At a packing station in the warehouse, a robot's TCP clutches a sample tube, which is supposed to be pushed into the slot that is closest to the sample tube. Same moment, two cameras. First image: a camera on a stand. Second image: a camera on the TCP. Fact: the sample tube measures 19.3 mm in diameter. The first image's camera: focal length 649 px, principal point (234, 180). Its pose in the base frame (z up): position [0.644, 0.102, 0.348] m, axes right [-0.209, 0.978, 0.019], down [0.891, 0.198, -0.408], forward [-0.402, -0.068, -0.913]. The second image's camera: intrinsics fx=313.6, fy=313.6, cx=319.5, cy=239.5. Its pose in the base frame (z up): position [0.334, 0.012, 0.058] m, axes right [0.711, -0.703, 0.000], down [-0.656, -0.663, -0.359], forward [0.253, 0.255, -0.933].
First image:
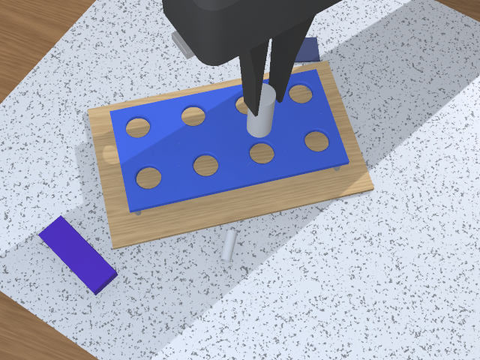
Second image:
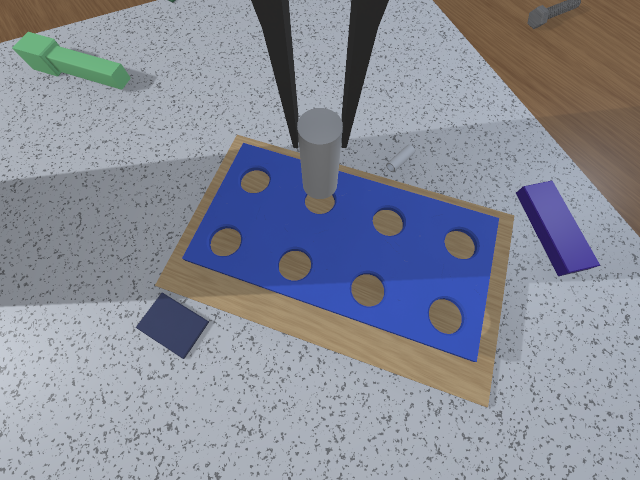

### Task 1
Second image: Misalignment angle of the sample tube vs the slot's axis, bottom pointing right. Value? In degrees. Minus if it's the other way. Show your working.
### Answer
Bottom at (320, 184)
30 mm back along its center line: (320, 152)
If it were straight, that would be at (320, 152)
The difference has a component of 0.0 px left
At about 2.1 px/mm, that's 0.0 / 2.1 = 0.0 mm
Its top leans asin(0.0 / 30) = 0° that way
Answer: 0
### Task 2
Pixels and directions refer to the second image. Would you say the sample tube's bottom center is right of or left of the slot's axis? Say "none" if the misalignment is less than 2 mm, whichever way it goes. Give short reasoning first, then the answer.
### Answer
Bottom at (320, 184), slot at (319, 199)
Gap along the axis ≈ 30.5 mm
Pushed straight in, it lands at (320, 209)
Its miss has a component of 0.3 px right
Scale that way ≈ 1.51 px/mm
Offset = 0.3 / 1.51 = 0.2 mm
Answer: none
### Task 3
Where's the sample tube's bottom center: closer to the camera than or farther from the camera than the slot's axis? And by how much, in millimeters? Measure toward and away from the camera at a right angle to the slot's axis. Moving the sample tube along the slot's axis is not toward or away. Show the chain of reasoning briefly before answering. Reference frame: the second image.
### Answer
The second image: bottom at (320, 184), slot at (319, 199)
The first image: bottom at (258, 127), slot at (262, 151)
Let g be the gap along the axis, d the offset away from the second image's camera, and s the offset to the right in the second image
s ≈ 0.2 mm
In the second image it looks 8.1 mm out along the axis: 0.48 g + 0.88 d = 8.1
In the first image it looks 18.6 mm out along the axis: 0.45 g - 0.68 d - 0.58 s = 18.6
Solving: g = 30.4 mm, d = -7.4 mm
Answer: 7.4 mm closer
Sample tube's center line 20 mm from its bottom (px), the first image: (260, 114)
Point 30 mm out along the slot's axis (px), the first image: (264, 134)
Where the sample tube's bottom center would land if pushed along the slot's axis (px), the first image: (256, 145)
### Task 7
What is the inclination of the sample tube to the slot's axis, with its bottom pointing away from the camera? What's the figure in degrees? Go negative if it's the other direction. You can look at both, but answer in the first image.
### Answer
0
